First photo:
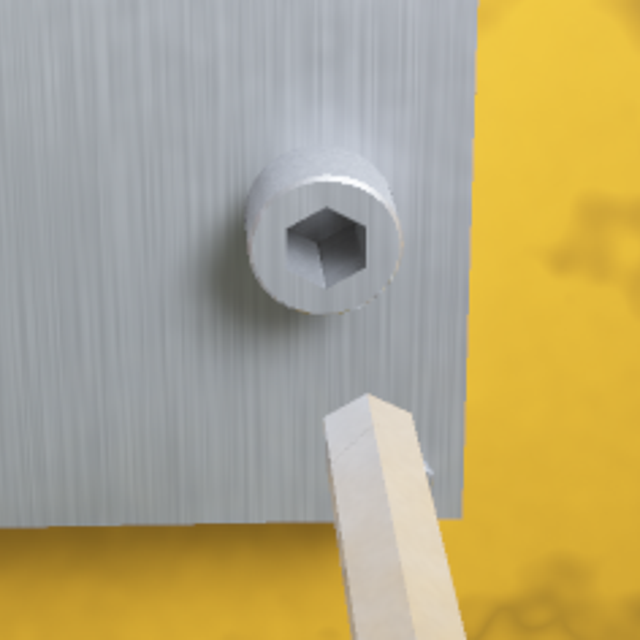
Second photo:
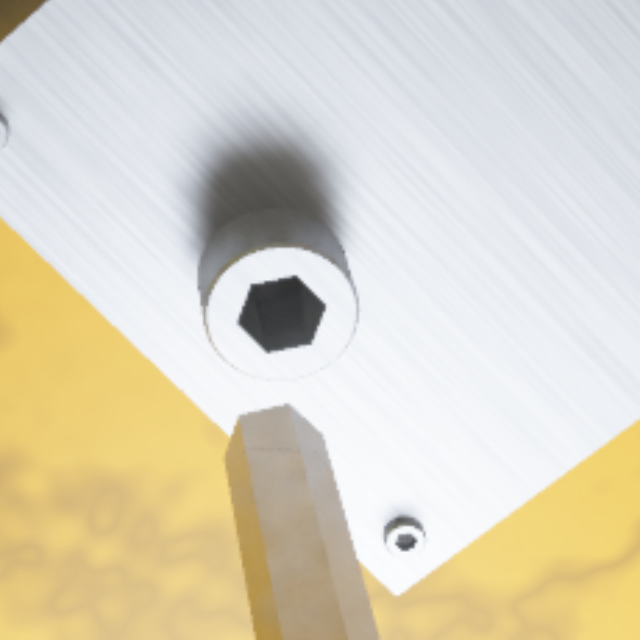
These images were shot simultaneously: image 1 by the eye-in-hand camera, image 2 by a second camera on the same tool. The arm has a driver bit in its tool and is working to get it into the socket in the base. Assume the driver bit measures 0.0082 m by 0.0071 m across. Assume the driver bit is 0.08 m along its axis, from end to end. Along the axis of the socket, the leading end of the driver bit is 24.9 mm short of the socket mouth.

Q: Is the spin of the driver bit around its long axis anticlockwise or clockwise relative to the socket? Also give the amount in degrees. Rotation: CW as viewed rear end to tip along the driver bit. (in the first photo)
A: Anticlockwise, 2°

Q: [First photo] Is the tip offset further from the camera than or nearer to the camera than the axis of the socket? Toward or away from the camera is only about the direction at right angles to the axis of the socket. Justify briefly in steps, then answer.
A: The first photo: tip at (367, 434), socket at (326, 248)
The second photo: tip at (272, 442), socket at (281, 314)
Let g be the gap along the axis, d the offset away from the first photo's camera, and s the offset to the right in the first photo
s ≈ 0.2 mm
In the first photo it looks 15.4 mm out along the axis: 0.46 g + 0.89 d = 15.4
In the second photo it looks 9.7 mm out along the axis: 0.5 g - 0.66 d + 0.56 s = 9.7
Solving: g = 25.0 mm, d = 4.4 mm
Answer: Further

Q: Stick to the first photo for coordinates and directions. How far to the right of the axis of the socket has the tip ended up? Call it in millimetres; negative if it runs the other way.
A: 0.2
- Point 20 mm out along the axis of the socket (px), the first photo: (348, 356)
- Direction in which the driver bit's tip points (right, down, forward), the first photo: [0.03, -0.30, 0.95]
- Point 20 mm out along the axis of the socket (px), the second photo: (309, 434)
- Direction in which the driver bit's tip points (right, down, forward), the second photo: [0.00, -0.31, 0.95]
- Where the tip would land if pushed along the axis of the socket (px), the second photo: (243, 291)
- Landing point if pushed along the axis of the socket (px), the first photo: (336, 288)

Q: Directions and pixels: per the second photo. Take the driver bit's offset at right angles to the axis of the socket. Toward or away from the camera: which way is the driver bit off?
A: Toward the camera

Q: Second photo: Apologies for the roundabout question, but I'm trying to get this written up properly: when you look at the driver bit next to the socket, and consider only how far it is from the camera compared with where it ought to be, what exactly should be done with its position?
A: Move it farther from the camera
